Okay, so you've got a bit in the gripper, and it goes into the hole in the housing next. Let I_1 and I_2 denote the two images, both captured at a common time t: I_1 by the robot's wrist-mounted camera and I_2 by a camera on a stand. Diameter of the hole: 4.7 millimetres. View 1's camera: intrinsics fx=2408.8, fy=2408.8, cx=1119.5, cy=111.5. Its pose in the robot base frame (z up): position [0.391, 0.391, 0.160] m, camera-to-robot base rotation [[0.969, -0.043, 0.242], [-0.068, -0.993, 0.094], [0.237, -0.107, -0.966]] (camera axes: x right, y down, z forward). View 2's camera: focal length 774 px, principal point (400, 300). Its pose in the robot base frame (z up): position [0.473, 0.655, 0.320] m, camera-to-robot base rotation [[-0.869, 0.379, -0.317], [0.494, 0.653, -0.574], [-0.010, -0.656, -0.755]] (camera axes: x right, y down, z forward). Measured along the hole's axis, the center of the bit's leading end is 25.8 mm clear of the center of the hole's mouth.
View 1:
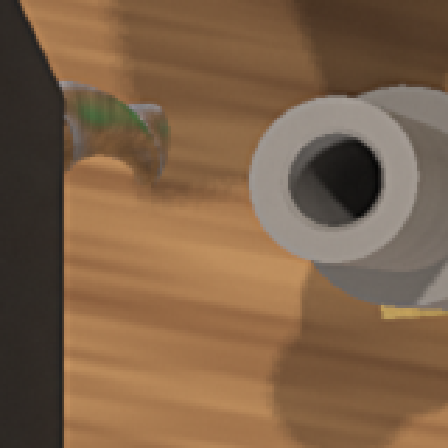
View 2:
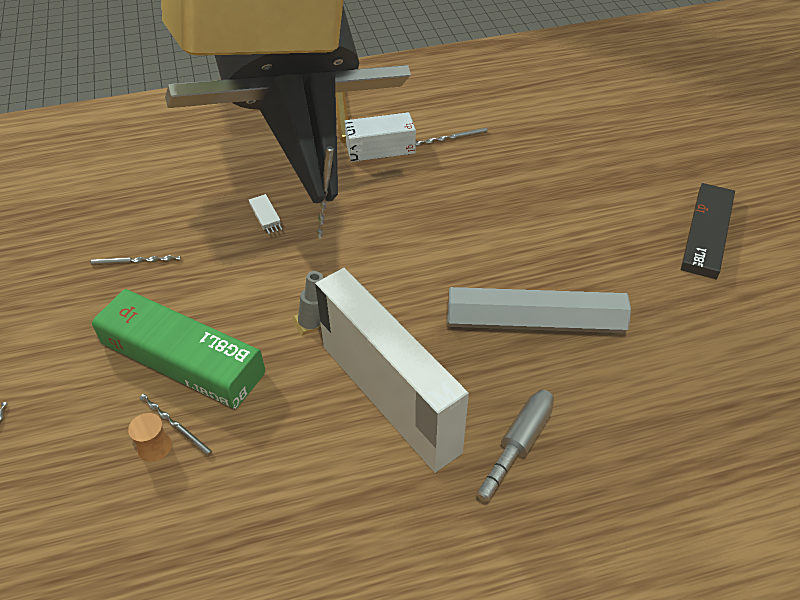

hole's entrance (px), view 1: (333, 179)
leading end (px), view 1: (150, 146)
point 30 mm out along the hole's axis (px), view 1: (106, 125)
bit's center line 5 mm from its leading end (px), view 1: (101, 135)
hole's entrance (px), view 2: (314, 276)
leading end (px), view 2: (319, 236)
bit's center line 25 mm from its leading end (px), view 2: (324, 194)
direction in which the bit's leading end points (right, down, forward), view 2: [-0.17, 0.72, 0.68]
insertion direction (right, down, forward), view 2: [-0.16, 0.72, 0.68]
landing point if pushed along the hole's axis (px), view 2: (314, 276)
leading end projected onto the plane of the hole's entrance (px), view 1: (336, 188)
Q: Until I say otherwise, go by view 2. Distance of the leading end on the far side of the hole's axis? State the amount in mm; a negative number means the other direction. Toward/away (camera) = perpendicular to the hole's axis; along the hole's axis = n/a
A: 0
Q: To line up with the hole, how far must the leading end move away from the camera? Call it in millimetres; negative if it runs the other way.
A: 0
